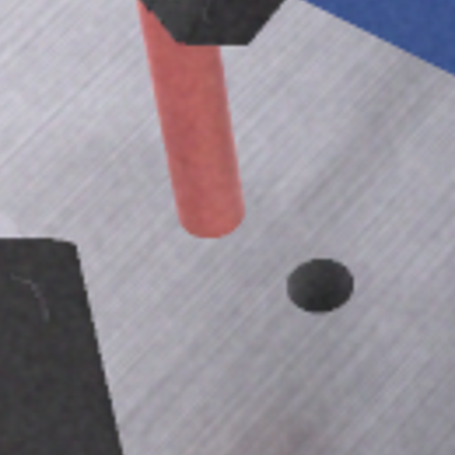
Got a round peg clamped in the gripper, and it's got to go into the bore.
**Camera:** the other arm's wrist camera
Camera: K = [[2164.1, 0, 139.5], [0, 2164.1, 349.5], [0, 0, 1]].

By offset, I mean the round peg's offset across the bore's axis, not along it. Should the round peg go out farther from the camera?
Yes
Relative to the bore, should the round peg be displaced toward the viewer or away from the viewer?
Away from the viewer
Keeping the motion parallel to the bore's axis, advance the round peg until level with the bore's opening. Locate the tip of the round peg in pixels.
(232, 332)
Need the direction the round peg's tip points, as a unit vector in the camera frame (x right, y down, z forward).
[0.14, 0.57, 0.81]
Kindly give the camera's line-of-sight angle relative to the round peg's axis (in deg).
39
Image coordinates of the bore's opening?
(320, 285)
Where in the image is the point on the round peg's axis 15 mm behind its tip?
(190, 93)
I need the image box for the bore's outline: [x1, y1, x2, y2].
[286, 258, 354, 313]
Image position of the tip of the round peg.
(211, 212)
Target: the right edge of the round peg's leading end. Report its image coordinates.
(245, 207)
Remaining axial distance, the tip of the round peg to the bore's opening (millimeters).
18 mm
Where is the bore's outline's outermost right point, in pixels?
(353, 280)
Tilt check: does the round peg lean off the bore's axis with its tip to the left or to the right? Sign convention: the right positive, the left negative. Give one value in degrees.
0
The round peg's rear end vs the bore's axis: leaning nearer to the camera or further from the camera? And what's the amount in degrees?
0°
